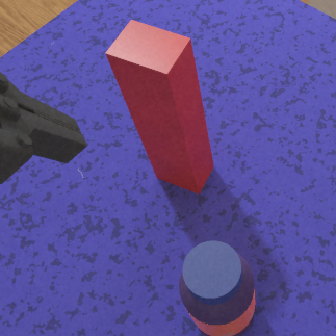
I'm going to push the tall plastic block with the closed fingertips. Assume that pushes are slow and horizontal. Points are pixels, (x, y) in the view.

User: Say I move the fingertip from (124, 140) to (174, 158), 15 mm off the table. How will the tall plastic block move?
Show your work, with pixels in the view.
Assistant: In the view, it goes mostly right.
The center of mass is at (170, 121). Projected to the push's height, it's at (182, 162).
The push's line passes through the center of mass.
Pushing right, through the center of mass, slides it with almost no turn.
Answer: It slides along with almost no turn.
